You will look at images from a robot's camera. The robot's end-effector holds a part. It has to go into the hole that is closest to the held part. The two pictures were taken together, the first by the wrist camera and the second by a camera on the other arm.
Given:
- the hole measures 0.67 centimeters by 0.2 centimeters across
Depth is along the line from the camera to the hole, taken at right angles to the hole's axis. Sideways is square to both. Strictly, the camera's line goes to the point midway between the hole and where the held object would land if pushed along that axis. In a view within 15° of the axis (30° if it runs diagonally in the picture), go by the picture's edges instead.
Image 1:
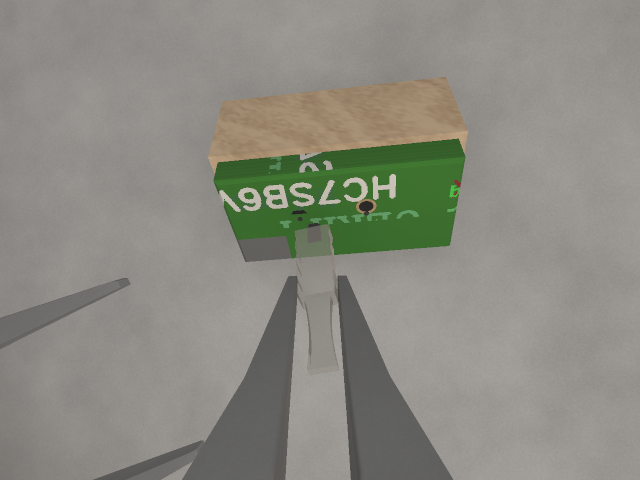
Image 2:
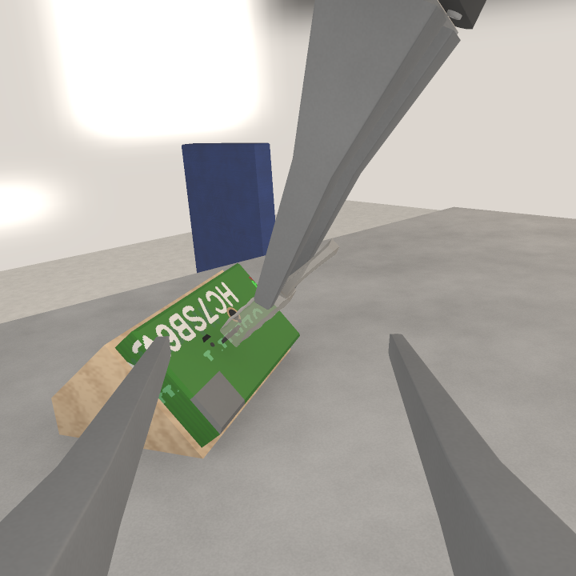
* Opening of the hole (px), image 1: [298, 212]
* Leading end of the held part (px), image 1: [313, 224]
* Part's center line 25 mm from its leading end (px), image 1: [316, 273]
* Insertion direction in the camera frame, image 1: [-0.01, -0.75, 0.66]
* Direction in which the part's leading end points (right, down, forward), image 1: [-0.06, -0.75, 0.66]
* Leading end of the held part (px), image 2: [223, 339]
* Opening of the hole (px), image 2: [206, 337]
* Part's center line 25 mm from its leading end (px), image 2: [264, 304]
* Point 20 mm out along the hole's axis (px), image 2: [237, 310]
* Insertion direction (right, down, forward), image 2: [-0.68, 0.57, 0.46]
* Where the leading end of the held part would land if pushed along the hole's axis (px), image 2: [220, 342]
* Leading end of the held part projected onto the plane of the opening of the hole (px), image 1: [313, 220]

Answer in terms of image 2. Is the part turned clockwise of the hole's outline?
No.

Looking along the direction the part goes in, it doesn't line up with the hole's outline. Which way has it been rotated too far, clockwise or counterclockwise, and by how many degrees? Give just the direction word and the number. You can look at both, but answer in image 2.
counterclockwise 6.7

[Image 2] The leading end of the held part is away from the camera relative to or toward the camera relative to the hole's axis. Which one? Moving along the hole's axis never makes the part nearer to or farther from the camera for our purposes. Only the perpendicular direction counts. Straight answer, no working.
Away

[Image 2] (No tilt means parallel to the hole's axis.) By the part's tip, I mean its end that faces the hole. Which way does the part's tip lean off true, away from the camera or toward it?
Toward

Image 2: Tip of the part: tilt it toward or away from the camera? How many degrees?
Away, 3.0°
